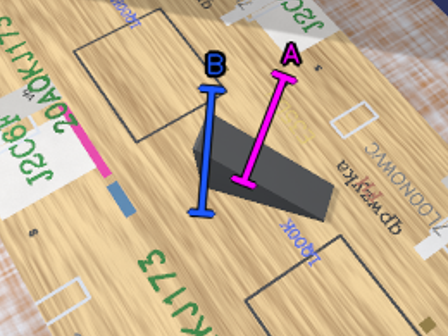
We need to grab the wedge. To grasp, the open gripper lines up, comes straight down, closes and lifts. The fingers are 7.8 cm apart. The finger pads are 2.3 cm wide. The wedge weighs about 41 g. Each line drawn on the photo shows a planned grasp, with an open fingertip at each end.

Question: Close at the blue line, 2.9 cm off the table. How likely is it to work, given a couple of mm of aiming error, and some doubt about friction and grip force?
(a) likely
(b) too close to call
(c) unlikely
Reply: a
